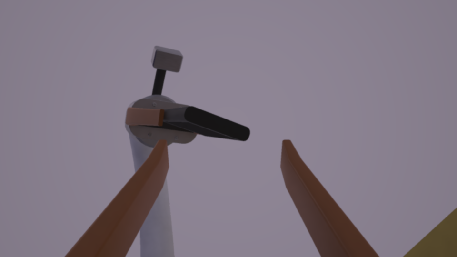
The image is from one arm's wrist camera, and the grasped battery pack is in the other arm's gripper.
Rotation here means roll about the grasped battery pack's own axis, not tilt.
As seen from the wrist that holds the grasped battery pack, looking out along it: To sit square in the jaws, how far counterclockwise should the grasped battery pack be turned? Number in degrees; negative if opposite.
-11

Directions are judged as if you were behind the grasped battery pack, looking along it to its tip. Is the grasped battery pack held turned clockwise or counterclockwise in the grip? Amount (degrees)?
Counterclockwise, 11°
